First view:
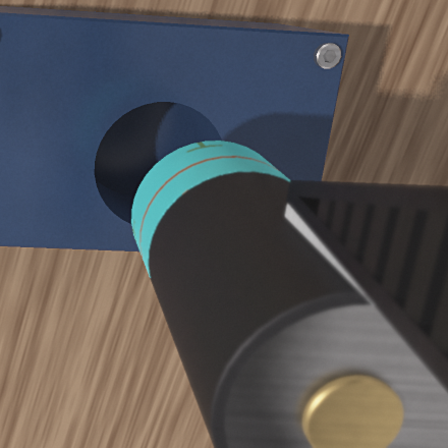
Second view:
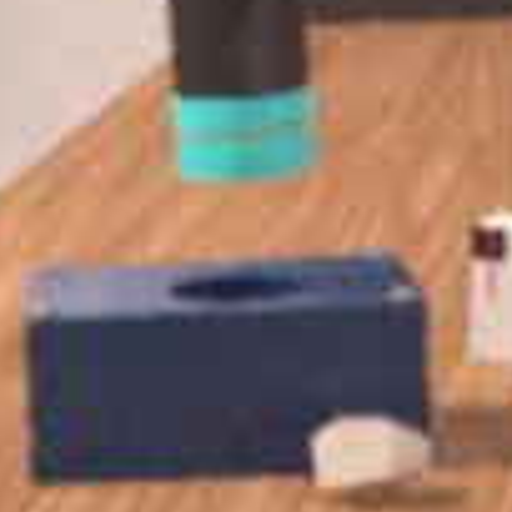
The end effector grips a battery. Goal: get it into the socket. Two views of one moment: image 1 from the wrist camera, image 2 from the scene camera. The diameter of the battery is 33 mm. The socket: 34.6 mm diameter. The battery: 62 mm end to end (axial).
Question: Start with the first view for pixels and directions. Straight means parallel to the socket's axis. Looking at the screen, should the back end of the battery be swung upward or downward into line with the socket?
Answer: upward

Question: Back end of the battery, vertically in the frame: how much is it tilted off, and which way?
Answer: 2°, down

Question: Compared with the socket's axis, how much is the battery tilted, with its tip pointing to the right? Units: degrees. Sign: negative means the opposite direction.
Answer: 3

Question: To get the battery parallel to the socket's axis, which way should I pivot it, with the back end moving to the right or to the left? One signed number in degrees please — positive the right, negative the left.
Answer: 3

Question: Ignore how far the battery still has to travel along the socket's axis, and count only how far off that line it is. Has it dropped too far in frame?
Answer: Yes

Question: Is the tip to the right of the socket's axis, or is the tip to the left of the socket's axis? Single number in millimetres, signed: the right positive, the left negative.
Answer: 2.8
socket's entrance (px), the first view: (160, 166)
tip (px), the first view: (208, 213)
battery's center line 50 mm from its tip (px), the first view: (309, 357)
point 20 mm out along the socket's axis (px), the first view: (182, 192)
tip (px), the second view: (246, 168)
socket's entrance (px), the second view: (237, 288)
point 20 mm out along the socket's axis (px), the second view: (235, 209)
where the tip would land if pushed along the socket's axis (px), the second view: (249, 288)
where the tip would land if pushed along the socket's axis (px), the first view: (170, 171)

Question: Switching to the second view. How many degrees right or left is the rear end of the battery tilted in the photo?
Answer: 2° left.

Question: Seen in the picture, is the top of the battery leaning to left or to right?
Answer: left
